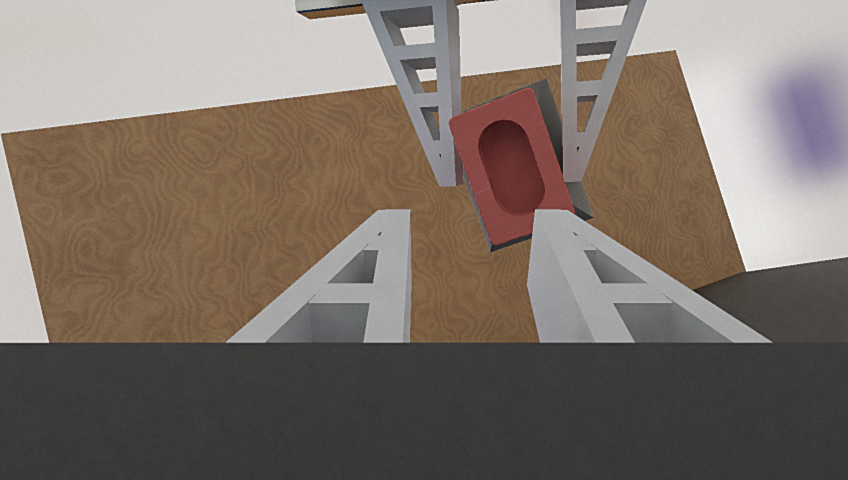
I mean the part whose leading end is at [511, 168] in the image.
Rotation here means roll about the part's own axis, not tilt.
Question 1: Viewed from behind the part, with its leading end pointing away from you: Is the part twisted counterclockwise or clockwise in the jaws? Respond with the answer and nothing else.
clockwise
